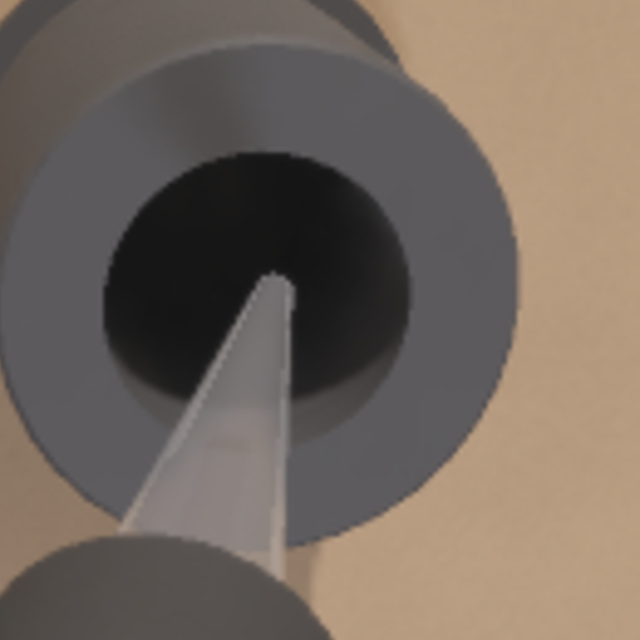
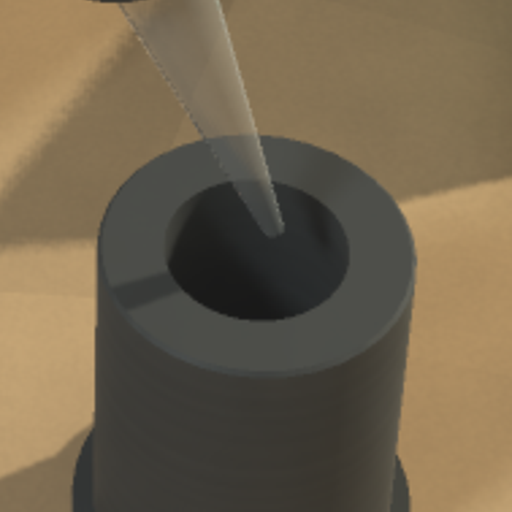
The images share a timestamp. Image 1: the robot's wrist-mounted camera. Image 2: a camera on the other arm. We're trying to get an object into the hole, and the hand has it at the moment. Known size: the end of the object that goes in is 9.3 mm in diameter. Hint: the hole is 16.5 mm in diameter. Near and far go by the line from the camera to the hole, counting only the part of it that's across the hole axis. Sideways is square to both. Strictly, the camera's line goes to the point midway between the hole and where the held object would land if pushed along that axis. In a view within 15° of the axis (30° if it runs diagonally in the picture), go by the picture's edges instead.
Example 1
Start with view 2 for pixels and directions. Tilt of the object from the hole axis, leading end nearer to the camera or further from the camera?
Nearer
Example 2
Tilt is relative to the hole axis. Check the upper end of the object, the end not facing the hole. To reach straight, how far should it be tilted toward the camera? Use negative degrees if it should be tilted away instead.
2°
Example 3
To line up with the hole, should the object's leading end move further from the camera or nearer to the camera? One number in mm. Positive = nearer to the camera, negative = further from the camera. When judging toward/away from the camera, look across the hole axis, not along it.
0.5
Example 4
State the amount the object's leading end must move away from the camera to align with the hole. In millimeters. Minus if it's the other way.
-0.5
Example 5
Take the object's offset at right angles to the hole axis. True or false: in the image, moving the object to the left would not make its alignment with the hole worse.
True
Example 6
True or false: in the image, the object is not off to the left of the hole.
True
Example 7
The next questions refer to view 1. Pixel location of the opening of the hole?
x=256, y=305
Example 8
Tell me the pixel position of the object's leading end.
x=274, y=290
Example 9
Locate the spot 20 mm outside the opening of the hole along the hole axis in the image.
x=316, y=409
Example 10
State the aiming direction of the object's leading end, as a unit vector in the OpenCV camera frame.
[0.24, -0.54, 0.80]
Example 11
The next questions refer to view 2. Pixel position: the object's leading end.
x=273, y=229
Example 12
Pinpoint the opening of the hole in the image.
x=256, y=248
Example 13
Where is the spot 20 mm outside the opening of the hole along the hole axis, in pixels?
x=266, y=93
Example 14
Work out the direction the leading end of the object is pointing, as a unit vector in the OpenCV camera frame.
[0.37, 0.75, 0.55]
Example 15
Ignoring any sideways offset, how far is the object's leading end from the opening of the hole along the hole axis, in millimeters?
2.3 mm
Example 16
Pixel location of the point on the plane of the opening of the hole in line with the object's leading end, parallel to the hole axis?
x=272, y=246
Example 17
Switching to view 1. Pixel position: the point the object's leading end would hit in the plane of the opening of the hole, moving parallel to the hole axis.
x=268, y=280
